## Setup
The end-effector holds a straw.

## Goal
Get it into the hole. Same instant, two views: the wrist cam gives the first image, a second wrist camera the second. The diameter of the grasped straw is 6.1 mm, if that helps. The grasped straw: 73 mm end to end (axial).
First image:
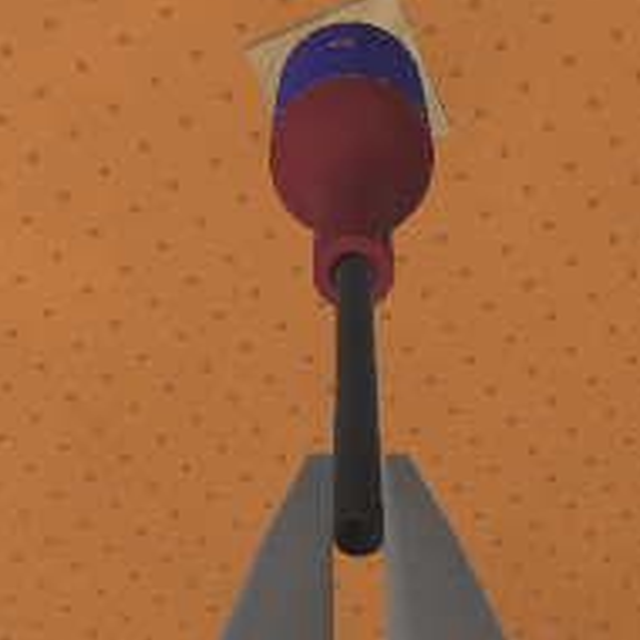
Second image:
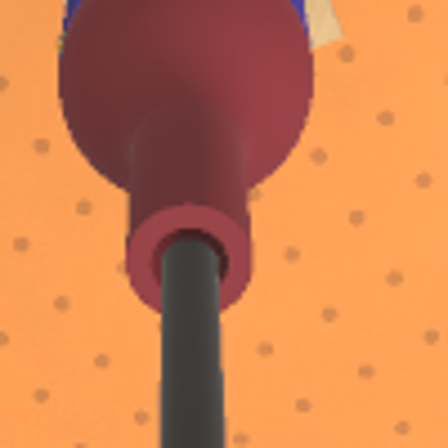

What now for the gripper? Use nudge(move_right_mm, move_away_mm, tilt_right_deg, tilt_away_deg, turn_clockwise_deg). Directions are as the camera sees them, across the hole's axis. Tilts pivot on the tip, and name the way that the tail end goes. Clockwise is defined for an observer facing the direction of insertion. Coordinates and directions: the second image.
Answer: nudge(0.0, 0.0, 0, 0, 0)
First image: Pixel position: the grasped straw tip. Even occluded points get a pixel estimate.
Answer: [353, 275]
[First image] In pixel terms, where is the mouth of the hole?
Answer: [353, 274]
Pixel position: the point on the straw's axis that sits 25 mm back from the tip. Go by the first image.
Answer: [355, 345]
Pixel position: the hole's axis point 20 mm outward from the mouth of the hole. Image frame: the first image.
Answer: [354, 329]
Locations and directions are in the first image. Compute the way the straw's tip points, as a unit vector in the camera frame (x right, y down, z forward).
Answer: [0.00, -0.46, 0.89]
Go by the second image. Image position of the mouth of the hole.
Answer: [189, 263]
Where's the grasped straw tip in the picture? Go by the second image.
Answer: [189, 264]
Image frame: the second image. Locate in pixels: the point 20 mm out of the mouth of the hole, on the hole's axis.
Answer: [191, 350]
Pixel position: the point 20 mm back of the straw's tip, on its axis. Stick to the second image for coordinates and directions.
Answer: [191, 352]
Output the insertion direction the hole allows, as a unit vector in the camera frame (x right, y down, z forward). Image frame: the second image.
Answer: [0.00, -0.46, 0.89]
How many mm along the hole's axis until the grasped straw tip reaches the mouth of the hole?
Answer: 0.4 mm
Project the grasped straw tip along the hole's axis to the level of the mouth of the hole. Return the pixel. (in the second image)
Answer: [189, 263]
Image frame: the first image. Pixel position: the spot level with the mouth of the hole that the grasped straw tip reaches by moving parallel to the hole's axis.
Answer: [353, 274]
